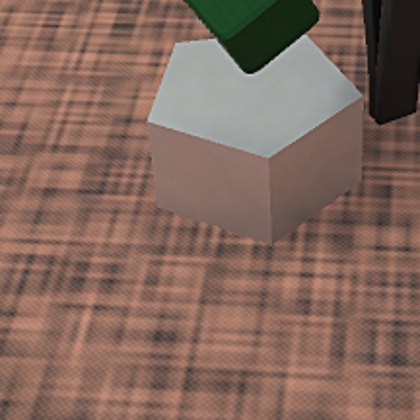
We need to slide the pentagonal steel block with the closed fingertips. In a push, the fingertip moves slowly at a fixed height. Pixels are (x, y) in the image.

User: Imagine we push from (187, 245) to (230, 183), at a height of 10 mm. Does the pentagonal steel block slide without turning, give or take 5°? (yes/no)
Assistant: yes
